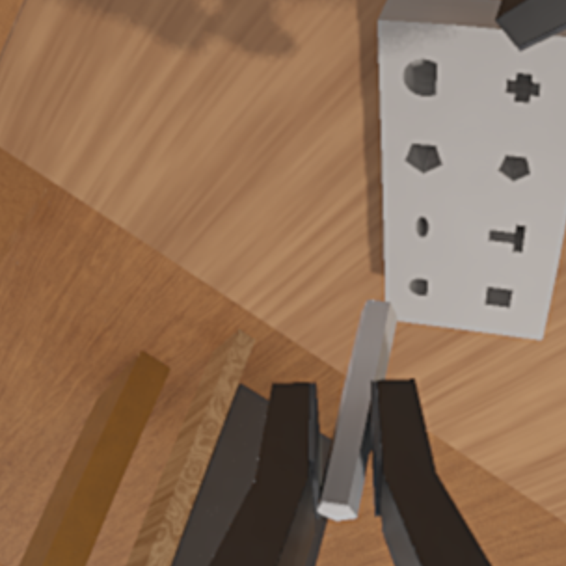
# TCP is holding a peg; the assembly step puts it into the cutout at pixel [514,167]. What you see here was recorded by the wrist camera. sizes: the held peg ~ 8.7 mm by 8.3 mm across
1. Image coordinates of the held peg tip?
(379, 309)
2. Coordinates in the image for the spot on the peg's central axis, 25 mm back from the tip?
(360, 398)
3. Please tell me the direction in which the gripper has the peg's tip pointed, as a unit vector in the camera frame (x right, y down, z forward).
[0.20, -0.82, 0.53]
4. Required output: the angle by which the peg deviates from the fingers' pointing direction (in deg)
17
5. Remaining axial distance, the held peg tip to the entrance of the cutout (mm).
71 mm
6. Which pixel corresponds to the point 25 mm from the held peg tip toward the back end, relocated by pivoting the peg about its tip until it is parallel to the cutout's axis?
(357, 392)
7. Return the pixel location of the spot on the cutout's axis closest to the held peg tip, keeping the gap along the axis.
(498, 339)
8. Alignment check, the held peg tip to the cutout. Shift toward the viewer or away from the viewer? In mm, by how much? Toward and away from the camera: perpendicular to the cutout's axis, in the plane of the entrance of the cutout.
3 mm away
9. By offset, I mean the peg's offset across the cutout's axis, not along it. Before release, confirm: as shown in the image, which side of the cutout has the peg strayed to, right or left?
Left
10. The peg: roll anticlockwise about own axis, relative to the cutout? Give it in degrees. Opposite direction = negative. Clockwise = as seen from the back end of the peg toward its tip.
-1
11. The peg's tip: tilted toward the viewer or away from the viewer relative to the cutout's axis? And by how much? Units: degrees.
5° toward
